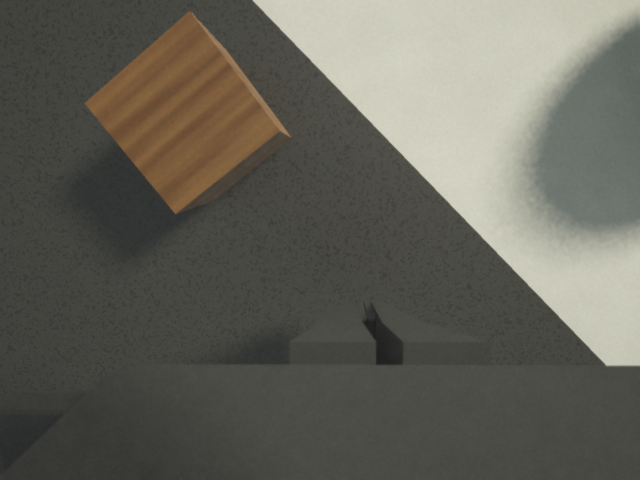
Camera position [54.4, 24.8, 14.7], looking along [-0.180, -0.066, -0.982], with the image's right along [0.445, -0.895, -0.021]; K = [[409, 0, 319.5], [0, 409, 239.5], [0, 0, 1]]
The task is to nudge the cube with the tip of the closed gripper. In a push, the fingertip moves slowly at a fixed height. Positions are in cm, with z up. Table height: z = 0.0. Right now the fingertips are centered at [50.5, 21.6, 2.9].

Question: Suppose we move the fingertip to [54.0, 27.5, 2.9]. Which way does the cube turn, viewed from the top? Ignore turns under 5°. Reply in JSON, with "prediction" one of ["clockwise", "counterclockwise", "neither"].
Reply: {"prediction": "counterclockwise"}

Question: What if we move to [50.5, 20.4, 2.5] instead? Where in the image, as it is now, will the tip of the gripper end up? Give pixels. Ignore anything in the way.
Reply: [397, 336]

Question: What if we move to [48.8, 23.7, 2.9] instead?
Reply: [277, 342]

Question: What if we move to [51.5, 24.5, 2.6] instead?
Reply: [292, 253]

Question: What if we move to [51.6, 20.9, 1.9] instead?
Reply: [396, 295]
